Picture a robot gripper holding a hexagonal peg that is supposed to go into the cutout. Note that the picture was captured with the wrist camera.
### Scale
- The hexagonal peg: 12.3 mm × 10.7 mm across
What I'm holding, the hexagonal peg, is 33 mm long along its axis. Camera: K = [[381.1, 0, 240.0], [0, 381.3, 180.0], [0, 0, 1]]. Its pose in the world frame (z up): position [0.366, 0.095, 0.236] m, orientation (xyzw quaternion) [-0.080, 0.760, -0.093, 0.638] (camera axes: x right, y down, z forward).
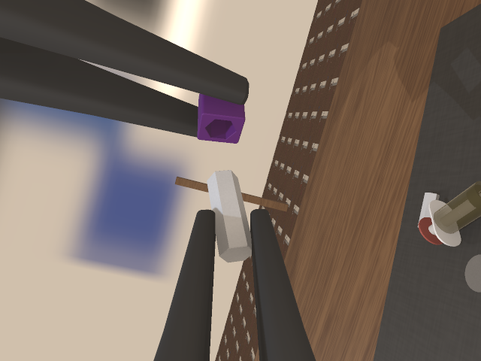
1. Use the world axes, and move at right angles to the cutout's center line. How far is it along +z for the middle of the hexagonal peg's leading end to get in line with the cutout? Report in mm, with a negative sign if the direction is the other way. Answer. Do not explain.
1.3
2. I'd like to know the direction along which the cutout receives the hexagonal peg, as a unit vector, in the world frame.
[0.57, -0.81, 0.14]
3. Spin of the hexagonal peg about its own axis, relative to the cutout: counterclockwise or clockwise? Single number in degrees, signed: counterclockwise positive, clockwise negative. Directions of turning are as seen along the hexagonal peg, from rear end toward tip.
7
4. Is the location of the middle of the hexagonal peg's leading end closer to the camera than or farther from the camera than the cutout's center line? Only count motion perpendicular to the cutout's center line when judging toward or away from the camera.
Farther
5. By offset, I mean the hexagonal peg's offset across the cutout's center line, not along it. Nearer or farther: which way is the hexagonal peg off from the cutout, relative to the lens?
Farther
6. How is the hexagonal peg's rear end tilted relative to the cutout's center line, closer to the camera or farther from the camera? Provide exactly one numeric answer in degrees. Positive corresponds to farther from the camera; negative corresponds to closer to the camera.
-3
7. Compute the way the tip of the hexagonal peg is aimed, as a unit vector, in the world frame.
[0.63, -0.73, 0.26]
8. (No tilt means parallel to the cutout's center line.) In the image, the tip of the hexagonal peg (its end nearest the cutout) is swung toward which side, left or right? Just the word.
left
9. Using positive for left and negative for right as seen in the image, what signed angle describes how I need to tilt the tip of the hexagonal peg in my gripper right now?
-8°
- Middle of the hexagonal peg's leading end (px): (222,178)
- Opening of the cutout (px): (220,129)
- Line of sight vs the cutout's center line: 47°
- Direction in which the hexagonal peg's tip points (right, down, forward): [-0.18, -0.78, 0.60]
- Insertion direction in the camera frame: [-0.04, -0.82, 0.57]
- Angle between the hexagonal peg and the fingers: 27°
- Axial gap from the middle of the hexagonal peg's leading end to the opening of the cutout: 22.0 mm
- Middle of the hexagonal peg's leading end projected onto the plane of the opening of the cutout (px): (221,136)
